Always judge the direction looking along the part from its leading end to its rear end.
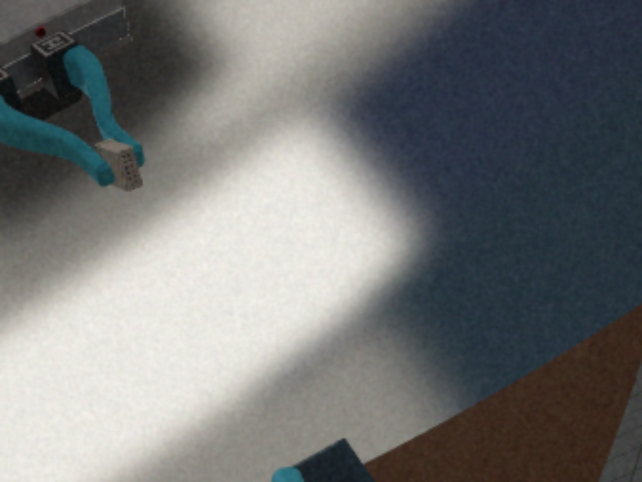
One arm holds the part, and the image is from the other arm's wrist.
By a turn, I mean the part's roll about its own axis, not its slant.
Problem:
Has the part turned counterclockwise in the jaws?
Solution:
No
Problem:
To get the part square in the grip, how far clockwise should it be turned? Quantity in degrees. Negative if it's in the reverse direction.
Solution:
-8
